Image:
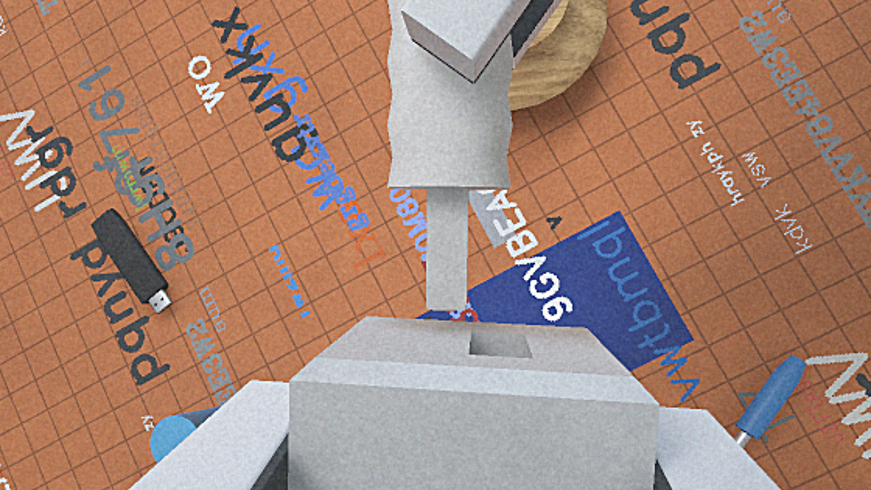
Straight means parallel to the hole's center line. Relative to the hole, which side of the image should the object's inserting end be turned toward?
Left
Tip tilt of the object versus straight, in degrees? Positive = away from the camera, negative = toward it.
+2°
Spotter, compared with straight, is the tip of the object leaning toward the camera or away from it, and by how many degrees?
Away from the camera, 2°
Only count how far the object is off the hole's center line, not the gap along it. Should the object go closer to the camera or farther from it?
Closer
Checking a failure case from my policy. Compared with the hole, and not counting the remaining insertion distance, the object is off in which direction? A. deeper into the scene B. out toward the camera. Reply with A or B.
A
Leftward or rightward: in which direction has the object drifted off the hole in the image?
Leftward
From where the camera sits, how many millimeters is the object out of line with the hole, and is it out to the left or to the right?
7.3 mm, to the left
